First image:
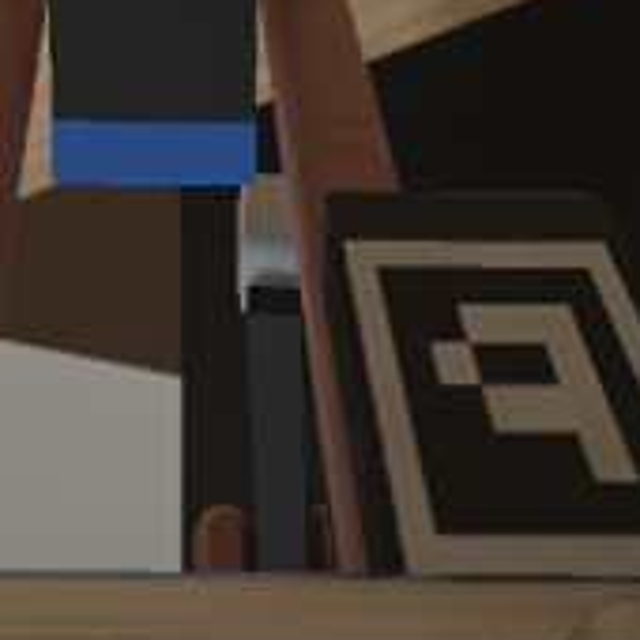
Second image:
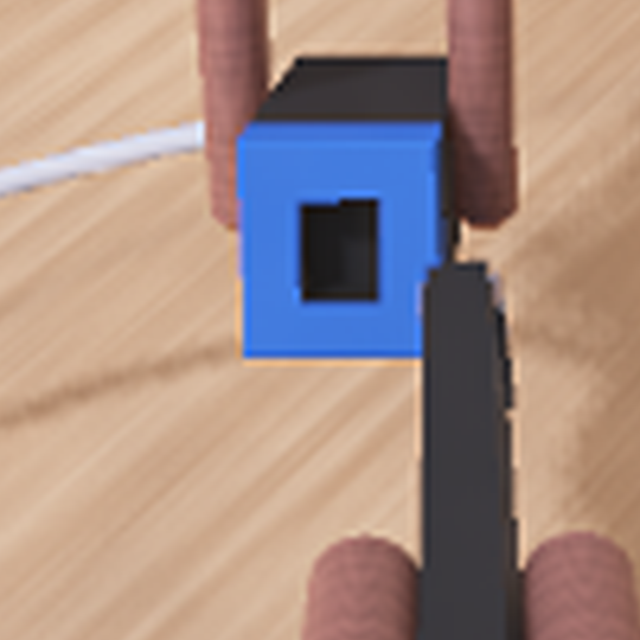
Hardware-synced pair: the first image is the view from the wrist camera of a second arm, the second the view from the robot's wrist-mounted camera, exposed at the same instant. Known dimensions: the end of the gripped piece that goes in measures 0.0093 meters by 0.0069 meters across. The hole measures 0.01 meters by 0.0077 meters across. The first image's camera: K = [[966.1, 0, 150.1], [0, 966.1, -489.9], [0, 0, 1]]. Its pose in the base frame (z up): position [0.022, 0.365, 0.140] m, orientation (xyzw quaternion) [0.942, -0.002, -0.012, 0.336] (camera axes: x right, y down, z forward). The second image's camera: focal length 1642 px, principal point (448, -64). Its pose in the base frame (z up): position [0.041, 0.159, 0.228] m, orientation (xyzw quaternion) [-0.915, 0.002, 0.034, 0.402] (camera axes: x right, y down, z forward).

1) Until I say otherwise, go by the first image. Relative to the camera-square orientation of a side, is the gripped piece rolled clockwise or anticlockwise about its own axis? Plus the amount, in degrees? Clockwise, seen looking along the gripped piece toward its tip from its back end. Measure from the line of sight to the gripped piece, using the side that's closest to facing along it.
anticlockwise, 1 degree
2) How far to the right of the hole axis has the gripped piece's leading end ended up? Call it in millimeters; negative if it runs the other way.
12.5
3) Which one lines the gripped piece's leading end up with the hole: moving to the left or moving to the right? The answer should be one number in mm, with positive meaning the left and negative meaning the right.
12.5
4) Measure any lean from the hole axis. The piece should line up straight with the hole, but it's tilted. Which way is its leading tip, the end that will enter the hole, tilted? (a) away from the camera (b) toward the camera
b
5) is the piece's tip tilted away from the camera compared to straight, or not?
no
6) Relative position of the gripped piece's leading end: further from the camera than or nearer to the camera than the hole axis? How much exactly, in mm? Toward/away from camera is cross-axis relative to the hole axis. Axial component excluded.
further, 2.7 mm
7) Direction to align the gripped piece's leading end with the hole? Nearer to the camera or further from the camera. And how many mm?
nearer, 2.7 mm
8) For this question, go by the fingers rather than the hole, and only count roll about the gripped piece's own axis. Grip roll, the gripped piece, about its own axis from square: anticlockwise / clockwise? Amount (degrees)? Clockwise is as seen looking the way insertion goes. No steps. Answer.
anticlockwise, 6 degrees
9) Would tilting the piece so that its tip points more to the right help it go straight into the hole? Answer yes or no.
yes
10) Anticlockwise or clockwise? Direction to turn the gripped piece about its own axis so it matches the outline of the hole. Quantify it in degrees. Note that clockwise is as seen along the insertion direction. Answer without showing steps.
clockwise, 6 degrees
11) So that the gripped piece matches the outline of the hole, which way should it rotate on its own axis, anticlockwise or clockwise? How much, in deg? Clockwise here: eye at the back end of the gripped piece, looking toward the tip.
clockwise, 6 degrees
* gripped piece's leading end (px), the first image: (271, 202)
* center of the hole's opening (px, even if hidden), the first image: (153, 107)
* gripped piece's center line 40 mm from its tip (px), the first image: (281, 510)
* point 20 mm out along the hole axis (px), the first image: (152, 286)
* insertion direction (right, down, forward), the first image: [0.00, -1.00, -0.08]
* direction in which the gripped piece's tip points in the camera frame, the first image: [-0.05, -0.99, -0.16]
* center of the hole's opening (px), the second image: (339, 252)
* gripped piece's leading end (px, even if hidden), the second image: (467, 317)
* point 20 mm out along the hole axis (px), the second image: (310, 330)
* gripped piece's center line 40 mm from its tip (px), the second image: (474, 591)
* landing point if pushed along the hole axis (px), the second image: (472, 270)
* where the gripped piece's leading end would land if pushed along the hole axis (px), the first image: (272, 96)
